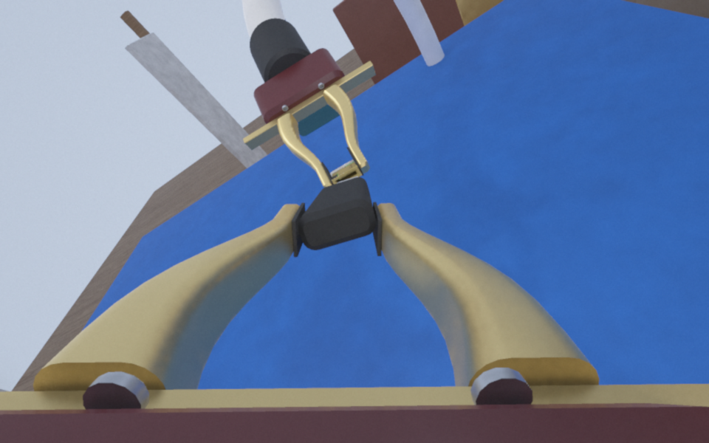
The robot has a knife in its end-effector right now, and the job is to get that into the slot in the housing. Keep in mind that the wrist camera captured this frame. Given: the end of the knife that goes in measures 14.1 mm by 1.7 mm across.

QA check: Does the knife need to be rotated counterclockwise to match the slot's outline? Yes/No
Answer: Yes

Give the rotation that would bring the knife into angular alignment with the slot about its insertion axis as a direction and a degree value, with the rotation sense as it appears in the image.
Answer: anticlockwise 12 deg

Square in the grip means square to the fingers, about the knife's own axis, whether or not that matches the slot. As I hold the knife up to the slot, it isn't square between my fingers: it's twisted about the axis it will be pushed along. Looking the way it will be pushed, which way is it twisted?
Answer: Counterclockwise

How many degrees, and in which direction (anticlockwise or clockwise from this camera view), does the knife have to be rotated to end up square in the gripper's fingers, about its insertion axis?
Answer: 17°, clockwise

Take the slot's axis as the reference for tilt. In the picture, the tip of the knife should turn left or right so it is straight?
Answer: left

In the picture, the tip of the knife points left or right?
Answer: right
